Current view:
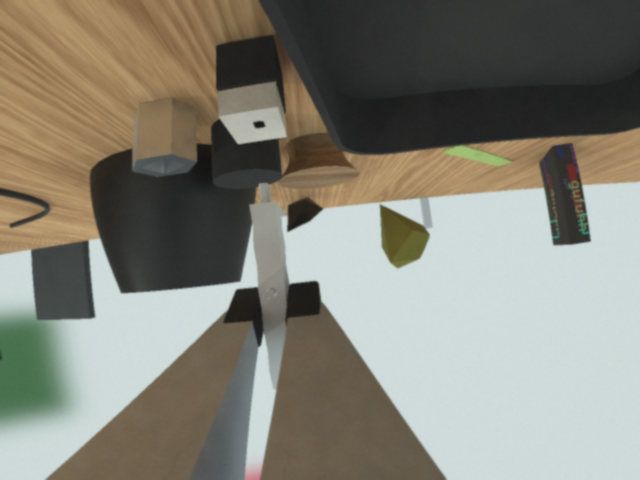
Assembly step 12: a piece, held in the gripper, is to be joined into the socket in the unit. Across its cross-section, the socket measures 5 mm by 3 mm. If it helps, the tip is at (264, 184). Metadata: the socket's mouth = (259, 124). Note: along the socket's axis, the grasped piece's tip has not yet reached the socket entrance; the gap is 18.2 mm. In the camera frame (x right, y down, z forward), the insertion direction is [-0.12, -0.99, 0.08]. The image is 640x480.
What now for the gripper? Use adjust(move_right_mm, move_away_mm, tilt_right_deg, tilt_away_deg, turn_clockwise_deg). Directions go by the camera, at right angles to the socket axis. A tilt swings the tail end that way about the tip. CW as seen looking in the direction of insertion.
adjust(0.0, 0.0, 0, 0, 0)
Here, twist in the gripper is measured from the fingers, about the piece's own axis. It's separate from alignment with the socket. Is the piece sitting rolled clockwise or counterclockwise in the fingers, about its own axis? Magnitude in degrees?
Unclear from this view: somewhere between 14° clockwise and 16° counterclockwise. I'd look again from closer, or from another side.
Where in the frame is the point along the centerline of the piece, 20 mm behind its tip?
(271, 257)
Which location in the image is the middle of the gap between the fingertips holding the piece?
(278, 297)
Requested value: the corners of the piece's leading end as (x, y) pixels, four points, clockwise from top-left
(258, 183), (267, 182), (269, 186), (261, 187)
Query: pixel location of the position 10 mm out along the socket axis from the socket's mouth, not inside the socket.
(261, 156)
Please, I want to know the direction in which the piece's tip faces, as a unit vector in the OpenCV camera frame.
[-0.12, -0.99, 0.08]
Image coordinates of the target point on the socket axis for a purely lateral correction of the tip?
(264, 184)
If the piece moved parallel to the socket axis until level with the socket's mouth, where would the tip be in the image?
(259, 124)
